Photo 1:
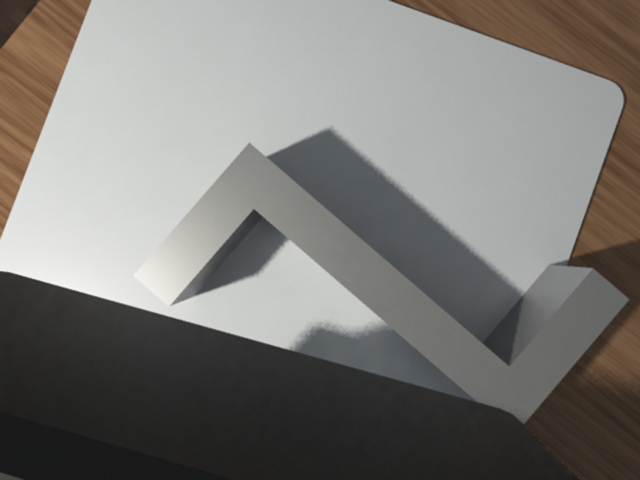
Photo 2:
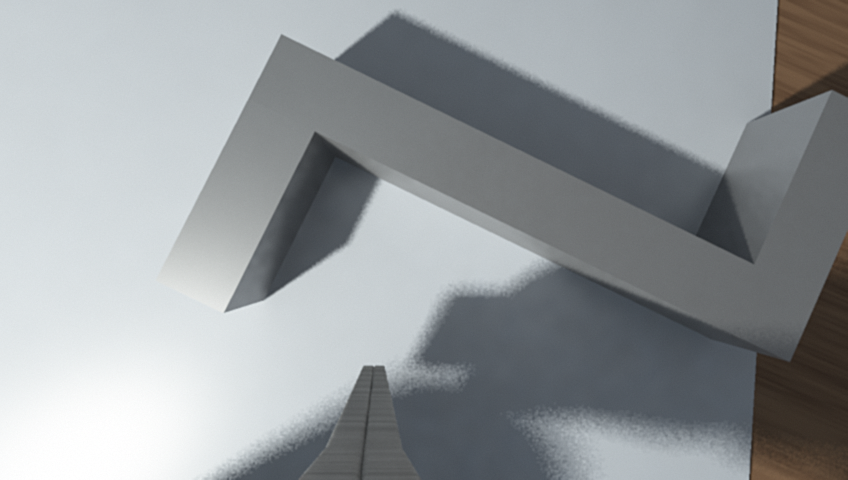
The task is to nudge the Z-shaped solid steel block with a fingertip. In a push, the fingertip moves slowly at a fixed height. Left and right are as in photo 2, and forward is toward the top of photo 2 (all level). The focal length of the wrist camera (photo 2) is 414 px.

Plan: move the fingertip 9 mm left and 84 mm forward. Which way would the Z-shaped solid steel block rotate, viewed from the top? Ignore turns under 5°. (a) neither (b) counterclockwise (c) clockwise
c

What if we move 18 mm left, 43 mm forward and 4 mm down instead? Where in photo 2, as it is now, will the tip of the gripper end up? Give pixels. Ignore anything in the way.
[313, 220]

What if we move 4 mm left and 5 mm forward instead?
[359, 356]
